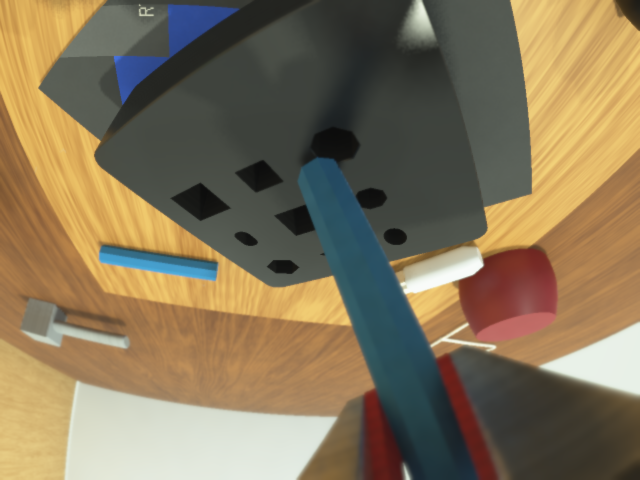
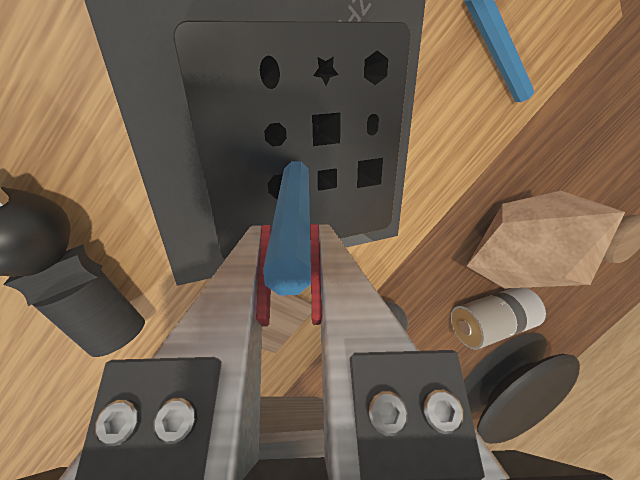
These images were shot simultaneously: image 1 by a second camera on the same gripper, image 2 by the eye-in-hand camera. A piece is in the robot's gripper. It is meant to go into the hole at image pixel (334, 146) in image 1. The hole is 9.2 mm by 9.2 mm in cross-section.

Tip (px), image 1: [319, 175]
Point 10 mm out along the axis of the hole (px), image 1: [335, 182]
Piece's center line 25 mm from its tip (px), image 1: [360, 265]
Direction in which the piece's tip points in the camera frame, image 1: [-0.27, -0.72, 0.64]
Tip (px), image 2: [296, 173]
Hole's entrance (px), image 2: [280, 186]
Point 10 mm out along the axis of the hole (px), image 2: [287, 196]
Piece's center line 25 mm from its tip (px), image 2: [294, 199]
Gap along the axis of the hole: 0.002 m
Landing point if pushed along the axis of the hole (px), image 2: [295, 172]
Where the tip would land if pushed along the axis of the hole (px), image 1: [319, 170]

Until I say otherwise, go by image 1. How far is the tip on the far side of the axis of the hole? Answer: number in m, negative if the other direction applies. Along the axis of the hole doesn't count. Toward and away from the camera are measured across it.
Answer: 0.007

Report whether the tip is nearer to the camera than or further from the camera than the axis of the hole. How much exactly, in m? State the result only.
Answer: 0.007 m further

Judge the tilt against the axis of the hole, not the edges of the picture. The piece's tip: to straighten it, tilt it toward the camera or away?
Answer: Toward, by 9°.

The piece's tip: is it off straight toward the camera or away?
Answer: Away, by 9°.
